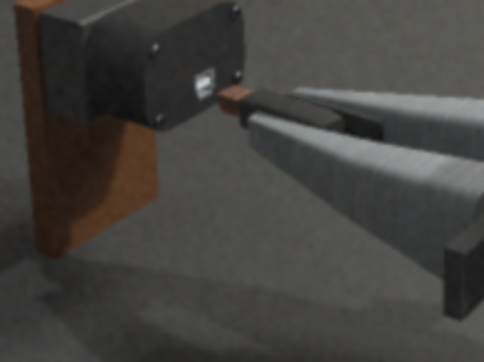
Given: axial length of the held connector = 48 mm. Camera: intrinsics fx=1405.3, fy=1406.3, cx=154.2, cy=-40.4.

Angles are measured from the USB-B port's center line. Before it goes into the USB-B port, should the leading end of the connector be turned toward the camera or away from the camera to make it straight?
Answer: toward

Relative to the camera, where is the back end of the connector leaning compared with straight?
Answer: Toward the camera

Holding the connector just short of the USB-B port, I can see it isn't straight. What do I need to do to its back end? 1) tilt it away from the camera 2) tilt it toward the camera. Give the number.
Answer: 1

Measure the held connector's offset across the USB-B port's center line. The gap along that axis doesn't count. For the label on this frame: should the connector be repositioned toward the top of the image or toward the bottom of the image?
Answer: Top
